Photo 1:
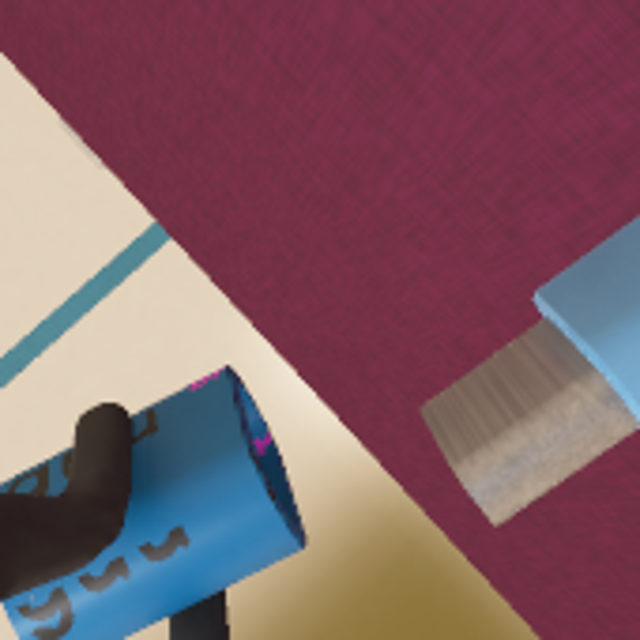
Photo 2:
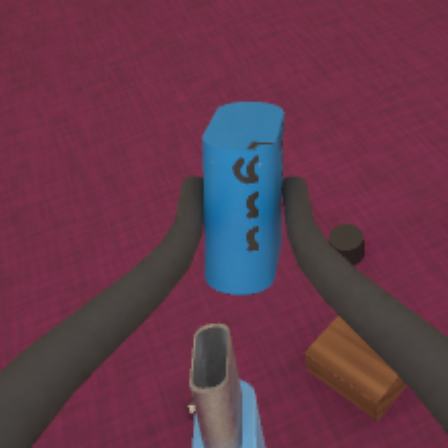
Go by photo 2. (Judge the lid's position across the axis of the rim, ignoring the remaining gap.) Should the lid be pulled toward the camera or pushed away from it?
pulled
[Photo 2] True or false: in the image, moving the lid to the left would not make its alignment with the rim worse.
True
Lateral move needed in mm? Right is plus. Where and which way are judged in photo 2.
-10 mm
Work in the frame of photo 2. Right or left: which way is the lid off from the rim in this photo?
It's off to the right.
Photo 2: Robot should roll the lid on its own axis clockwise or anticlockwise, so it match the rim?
anticlockwise
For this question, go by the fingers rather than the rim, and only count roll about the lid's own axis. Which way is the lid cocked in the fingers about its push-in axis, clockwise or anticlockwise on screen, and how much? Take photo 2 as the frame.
clockwise, 7.9°
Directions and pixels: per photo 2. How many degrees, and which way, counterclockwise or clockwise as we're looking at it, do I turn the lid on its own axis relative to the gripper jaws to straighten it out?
7.9 degrees counterclockwise
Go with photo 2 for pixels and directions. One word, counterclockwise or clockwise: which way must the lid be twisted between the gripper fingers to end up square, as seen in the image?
counterclockwise
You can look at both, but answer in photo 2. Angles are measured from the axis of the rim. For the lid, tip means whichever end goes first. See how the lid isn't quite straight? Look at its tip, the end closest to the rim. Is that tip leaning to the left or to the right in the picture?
Left
